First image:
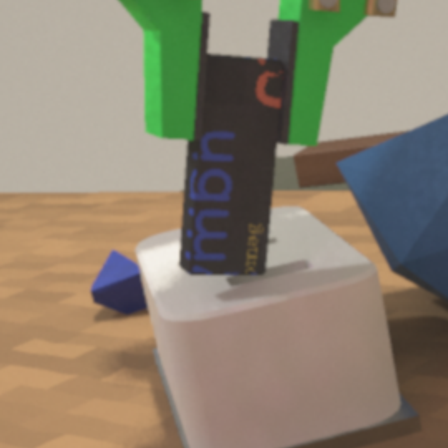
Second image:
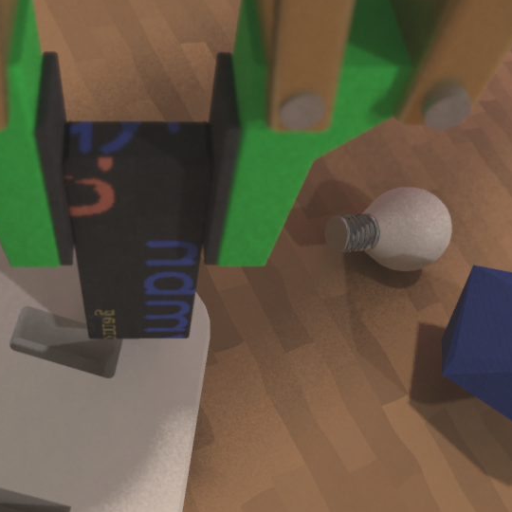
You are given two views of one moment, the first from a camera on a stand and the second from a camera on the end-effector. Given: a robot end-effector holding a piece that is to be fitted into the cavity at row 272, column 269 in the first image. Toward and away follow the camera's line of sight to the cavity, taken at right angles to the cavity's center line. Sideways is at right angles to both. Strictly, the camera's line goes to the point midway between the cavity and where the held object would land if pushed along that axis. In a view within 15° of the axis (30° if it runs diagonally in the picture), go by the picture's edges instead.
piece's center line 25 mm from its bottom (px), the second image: (138, 251)
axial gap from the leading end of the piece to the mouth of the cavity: 4.4 mm
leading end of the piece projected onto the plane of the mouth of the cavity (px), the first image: (225, 289)
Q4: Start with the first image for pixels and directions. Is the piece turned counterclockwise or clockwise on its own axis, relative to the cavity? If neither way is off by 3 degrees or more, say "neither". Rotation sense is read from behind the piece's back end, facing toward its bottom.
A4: counterclockwise
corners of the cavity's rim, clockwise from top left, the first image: (224, 277), (306, 258), (314, 267), (230, 286)
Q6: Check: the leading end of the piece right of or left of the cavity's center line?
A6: left
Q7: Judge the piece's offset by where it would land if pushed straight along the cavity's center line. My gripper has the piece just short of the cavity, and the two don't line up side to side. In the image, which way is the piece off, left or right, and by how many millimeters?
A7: Left, 11.3 mm
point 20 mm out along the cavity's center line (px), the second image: (88, 297)
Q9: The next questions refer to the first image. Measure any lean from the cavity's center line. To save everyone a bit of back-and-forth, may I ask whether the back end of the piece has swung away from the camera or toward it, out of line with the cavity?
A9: Away
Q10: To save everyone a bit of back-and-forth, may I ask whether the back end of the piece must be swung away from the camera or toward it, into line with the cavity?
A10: Toward
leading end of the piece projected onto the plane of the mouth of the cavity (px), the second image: (133, 330)
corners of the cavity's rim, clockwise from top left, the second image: (22, 304), (124, 335), (113, 380), (7, 348)
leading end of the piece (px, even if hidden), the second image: (138, 322)
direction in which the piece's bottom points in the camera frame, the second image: [-0.02, 0.52, 0.85]
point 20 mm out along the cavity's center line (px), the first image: (253, 194)
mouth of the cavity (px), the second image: (67, 341)
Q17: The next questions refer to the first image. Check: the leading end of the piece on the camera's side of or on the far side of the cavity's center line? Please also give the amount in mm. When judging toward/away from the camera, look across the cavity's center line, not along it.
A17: 8.1 mm to the camera's side
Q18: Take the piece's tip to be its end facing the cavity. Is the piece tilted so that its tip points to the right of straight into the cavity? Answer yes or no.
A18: no
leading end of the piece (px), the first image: (221, 272)
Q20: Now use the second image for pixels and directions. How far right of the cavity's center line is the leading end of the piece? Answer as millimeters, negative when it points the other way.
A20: 10.3
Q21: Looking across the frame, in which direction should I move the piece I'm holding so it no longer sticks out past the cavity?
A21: To the left.
